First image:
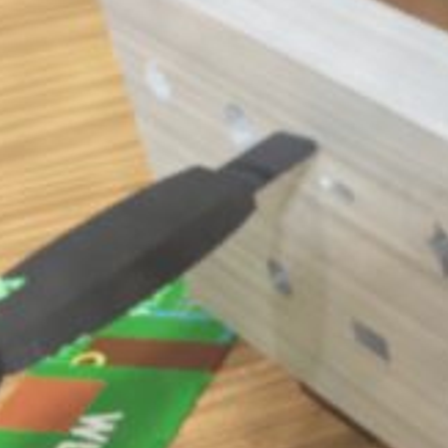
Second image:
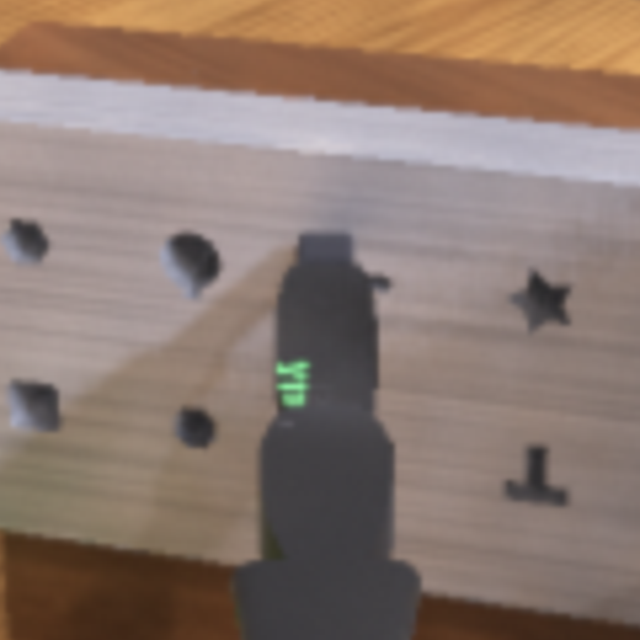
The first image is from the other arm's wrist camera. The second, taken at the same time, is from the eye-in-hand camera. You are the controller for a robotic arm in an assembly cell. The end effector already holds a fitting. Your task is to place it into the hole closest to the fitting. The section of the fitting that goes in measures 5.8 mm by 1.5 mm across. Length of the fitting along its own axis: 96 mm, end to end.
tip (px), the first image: x=297, y=140
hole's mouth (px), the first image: x=337, y=188
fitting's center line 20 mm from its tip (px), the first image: x=154, y=234
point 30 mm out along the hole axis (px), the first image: x=68, y=314
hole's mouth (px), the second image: x=362, y=281
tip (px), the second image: x=326, y=239
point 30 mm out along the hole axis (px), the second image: x=276, y=413
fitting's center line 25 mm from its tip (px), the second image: x=326, y=344
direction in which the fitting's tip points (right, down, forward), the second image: [0.00, -0.36, 0.93]
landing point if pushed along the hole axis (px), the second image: x=330, y=233
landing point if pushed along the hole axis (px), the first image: x=309, y=135
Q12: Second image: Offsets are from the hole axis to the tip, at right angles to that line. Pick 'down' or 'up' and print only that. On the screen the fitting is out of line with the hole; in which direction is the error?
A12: up
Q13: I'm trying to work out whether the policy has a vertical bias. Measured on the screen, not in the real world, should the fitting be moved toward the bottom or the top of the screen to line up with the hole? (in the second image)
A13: Bottom
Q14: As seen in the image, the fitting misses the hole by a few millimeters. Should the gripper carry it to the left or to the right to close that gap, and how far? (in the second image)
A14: To the right, 3.5 mm
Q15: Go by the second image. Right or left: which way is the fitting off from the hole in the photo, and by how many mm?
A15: Left, 3.5 mm
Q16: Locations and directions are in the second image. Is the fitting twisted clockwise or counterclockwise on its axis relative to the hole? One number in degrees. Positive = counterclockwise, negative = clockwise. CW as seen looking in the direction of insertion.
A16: 0
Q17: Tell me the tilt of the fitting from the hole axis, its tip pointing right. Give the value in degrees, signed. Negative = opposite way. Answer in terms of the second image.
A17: -16
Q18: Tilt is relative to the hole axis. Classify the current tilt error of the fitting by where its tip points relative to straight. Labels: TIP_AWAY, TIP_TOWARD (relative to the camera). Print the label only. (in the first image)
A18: TIP_AWAY
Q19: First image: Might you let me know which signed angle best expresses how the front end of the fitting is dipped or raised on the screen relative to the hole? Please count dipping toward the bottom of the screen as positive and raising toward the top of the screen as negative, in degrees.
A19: -8°
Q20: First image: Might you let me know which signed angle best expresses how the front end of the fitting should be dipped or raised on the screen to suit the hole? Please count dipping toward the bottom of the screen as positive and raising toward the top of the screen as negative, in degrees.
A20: +8°
